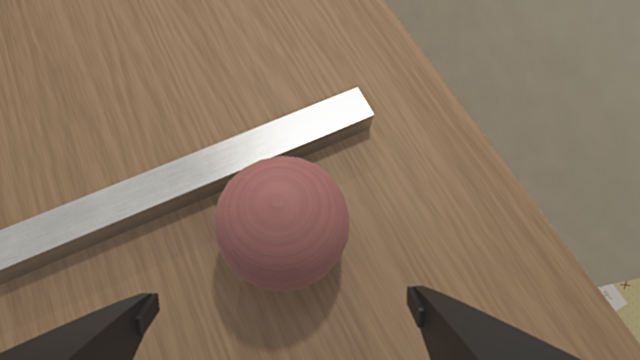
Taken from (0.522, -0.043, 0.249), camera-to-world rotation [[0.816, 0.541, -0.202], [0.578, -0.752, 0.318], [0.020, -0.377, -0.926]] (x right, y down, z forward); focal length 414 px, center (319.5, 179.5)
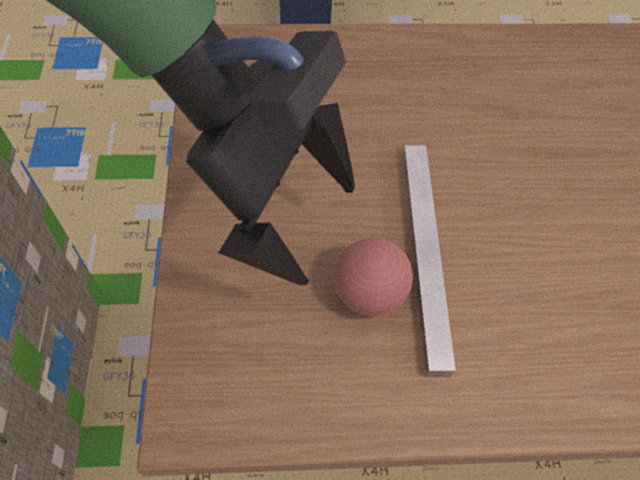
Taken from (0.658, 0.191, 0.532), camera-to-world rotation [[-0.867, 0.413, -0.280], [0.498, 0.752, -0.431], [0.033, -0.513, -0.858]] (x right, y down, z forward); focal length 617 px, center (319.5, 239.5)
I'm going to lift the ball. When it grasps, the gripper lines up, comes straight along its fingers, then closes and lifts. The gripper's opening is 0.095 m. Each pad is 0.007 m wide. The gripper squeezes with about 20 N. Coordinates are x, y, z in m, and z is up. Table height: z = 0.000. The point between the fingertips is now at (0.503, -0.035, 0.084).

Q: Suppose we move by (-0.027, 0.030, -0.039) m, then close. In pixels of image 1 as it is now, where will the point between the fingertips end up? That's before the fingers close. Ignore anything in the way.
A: (281, 226)

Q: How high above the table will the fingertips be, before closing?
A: 0.044 m

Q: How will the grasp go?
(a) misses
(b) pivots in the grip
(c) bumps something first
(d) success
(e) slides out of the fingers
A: d
